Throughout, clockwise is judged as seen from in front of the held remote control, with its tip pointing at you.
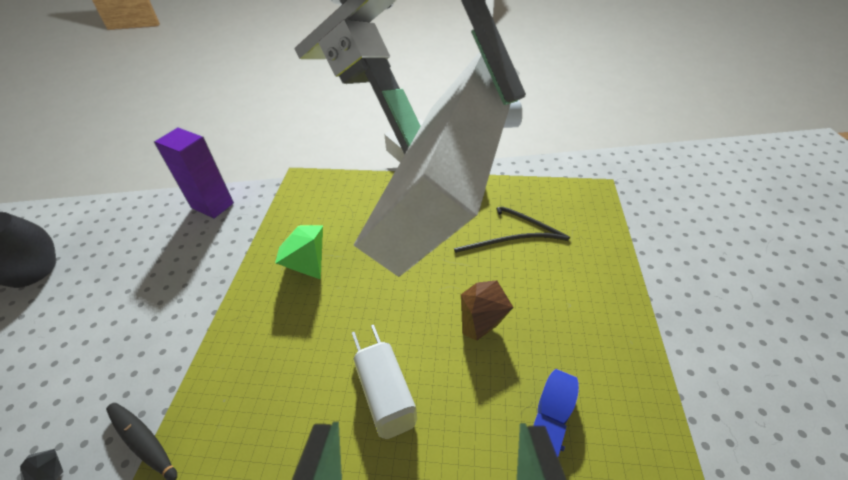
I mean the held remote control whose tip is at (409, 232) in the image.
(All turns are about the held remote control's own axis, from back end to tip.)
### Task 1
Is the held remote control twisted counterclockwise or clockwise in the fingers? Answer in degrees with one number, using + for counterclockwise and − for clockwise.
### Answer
+17

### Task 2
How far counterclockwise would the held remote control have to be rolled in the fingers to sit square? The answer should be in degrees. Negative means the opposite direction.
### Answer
-17
